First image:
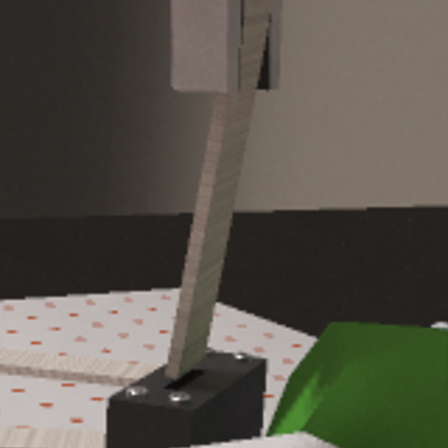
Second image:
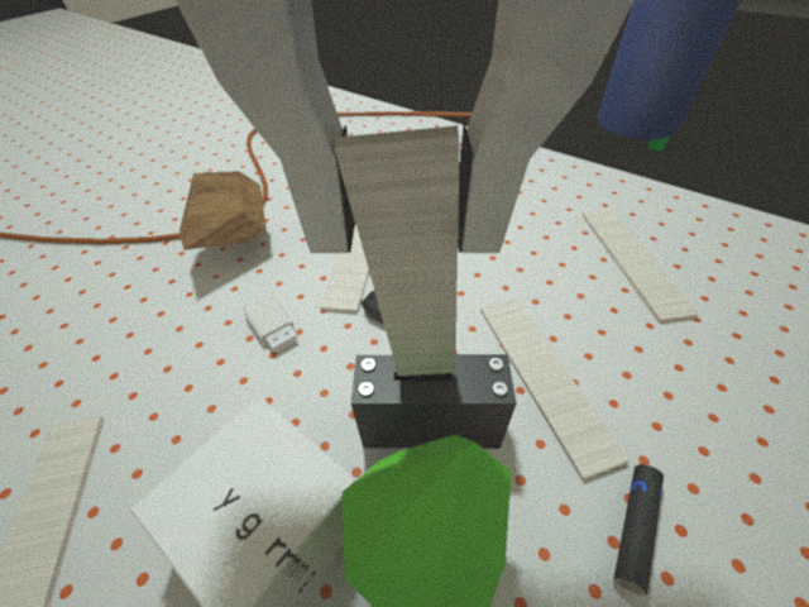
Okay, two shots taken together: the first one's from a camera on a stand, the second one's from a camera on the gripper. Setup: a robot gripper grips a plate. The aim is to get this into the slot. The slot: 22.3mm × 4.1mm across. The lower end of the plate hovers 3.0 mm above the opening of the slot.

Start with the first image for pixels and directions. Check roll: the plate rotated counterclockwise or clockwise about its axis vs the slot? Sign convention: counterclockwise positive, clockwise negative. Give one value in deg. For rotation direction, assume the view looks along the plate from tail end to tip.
+1.0
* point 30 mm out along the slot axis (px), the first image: (192, 262)

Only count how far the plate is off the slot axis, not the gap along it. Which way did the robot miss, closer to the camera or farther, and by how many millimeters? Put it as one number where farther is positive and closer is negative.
+1.4 mm

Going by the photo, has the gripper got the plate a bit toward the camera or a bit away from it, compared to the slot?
A bit away from the camera, 1.4 mm.
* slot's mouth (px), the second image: (423, 376)
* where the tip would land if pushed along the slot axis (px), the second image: (426, 374)

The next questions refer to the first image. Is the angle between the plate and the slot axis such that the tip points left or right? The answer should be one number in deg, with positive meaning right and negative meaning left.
-6.5

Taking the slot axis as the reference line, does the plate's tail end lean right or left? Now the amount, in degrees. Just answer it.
right, 6.5 degrees

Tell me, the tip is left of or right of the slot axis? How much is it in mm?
left, 0.2 mm

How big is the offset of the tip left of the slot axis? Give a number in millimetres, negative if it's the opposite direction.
+0.2
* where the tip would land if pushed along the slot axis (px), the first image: (184, 377)
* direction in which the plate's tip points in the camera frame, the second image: [0.10, 0.54, 0.83]
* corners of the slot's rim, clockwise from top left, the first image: (162, 388), (192, 368), (207, 371), (177, 390)
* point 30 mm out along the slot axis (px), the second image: (423, 326)
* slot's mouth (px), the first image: (185, 379)

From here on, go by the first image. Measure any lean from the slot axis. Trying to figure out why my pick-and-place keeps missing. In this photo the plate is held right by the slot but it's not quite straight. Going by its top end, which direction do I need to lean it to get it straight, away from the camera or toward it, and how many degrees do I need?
Away from the camera, 6.2°

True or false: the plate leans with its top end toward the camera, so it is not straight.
True
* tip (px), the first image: (185, 366)
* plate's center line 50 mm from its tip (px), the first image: (221, 176)
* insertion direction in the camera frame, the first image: [-0.09, 0.97, 0.23]
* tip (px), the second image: (426, 370)

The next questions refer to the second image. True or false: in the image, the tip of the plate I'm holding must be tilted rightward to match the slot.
False

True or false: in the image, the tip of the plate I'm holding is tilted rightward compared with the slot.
True
